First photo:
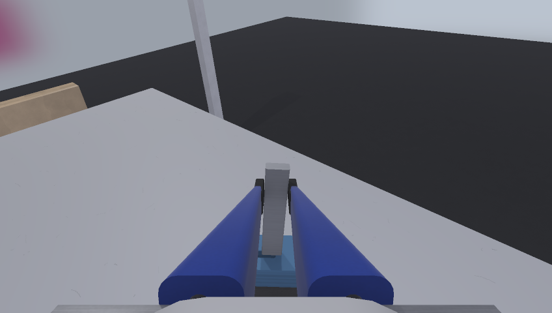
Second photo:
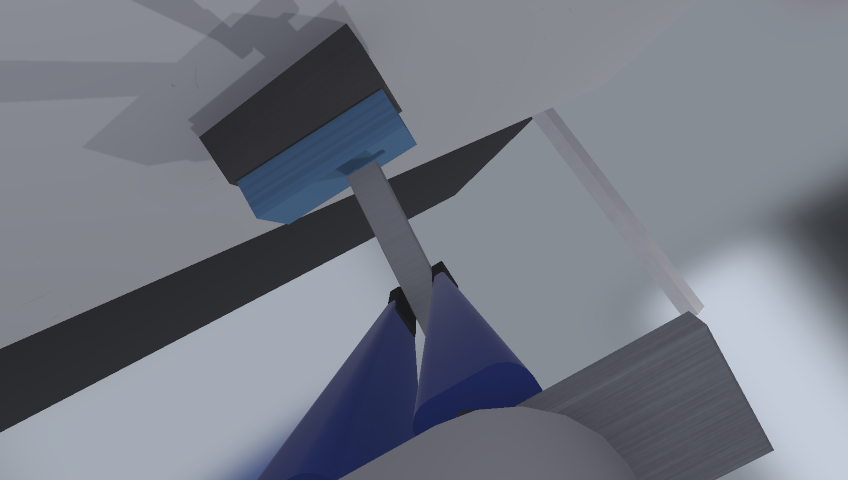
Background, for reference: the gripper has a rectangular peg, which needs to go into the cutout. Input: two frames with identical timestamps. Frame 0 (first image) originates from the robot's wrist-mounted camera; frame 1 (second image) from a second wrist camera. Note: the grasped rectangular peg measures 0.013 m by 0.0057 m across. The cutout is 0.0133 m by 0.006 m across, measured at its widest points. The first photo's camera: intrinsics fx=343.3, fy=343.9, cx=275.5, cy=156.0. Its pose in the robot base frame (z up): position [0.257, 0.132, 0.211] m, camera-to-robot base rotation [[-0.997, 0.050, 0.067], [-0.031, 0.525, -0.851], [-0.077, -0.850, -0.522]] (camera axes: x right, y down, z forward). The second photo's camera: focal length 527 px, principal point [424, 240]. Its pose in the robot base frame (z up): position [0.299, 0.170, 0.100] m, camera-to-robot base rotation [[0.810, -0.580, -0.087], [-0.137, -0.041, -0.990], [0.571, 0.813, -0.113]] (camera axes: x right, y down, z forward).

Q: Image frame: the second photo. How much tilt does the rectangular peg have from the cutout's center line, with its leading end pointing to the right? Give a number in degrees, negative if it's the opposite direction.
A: 3

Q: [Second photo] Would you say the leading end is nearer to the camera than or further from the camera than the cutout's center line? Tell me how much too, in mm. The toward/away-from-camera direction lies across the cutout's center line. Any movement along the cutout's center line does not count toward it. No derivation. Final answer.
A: Further, 0.8 mm

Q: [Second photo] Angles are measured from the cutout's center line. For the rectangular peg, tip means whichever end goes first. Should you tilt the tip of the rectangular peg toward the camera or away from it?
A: toward

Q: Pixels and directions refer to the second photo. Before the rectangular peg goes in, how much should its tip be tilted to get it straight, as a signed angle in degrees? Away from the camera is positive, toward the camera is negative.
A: -3°
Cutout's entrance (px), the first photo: [265, 254]
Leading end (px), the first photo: [271, 251]
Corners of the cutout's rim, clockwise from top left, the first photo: [255, 250], [275, 250], [275, 257], [254, 257]
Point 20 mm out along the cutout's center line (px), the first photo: [264, 231]
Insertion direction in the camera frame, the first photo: [0.00, 0.85, 0.53]
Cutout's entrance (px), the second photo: [369, 160]
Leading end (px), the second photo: [362, 170]
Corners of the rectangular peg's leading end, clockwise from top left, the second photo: [345, 177], [375, 160], [379, 163], [350, 180]
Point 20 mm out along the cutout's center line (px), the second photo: [395, 204]
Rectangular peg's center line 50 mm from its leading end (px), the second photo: [421, 287]
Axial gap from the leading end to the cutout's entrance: 2.1 mm
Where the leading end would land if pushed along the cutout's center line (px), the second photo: [360, 166]
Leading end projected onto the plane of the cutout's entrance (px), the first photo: [271, 253]

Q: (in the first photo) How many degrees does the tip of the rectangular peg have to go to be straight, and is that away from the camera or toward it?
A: 3°, toward the camera
